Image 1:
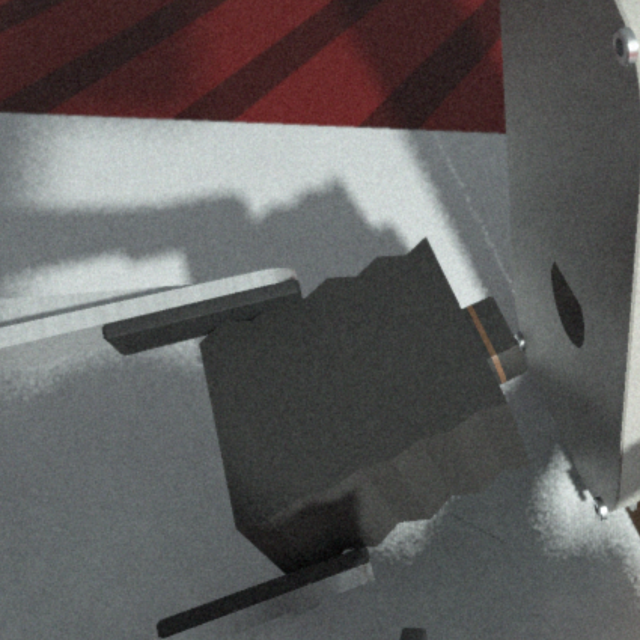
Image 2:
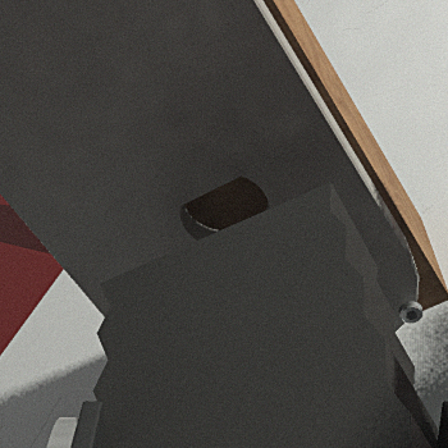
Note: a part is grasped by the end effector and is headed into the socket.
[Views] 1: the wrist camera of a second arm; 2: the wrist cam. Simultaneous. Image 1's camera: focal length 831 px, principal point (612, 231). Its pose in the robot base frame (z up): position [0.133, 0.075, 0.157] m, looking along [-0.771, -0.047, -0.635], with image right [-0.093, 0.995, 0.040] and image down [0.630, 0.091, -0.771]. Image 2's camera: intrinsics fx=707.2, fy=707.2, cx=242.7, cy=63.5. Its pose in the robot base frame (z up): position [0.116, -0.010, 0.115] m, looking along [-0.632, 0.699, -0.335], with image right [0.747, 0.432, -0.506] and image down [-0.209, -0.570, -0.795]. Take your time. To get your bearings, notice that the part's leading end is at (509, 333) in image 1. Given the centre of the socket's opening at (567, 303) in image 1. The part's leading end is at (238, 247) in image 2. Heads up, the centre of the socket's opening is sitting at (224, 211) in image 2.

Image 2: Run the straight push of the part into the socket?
No. Swing the part's rear end 8° to the left and 8° toward the viewer, pivoting on its tip. Roll it 5° anticlockwise, as seen from its rear end. Move the part 2.5 mm to the left and 1.5 mm away from the viewer. Then guide it straight in.
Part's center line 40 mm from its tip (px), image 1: (277, 441)
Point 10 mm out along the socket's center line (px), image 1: (513, 318)
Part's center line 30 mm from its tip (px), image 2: (266, 425)
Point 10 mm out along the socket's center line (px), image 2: (222, 247)
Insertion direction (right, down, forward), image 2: [0.01, -0.39, 0.92]
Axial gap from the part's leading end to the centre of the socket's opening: 11.6 mm
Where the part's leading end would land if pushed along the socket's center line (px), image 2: (239, 205)
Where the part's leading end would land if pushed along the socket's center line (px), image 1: (573, 315)
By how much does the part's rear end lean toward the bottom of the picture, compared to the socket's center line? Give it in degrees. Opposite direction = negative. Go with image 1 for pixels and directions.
9
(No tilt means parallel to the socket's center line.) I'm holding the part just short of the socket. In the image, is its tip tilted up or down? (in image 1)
Up
